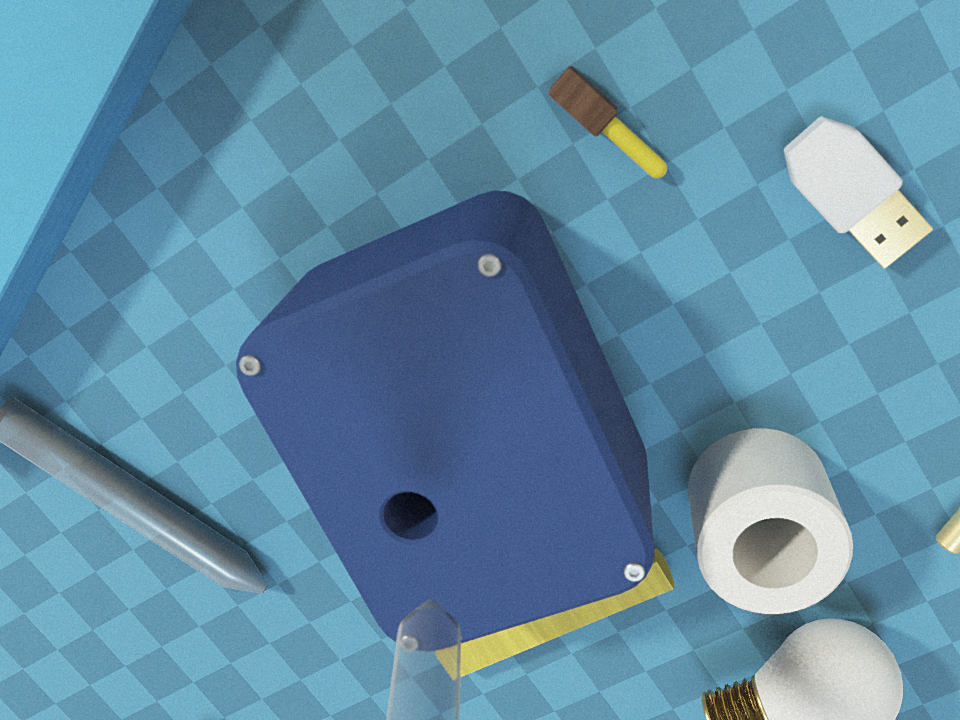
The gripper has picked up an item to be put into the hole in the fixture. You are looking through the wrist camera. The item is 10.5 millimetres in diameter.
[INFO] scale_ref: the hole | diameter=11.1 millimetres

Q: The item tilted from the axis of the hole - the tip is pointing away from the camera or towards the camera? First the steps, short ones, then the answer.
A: If it were straight, the item would be seen about 37° from end-on
It's seen about 31° from end-on
Its tail end leans 37 - 31 = 6° towards the camera, so its tip points away from the camera
So: away
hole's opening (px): (409, 517)
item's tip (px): (431, 605)
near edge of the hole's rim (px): (416, 495)
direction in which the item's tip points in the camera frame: [-0.01, -0.29, 0.96]
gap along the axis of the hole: 26.7 mm
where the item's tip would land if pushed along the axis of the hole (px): (453, 524)
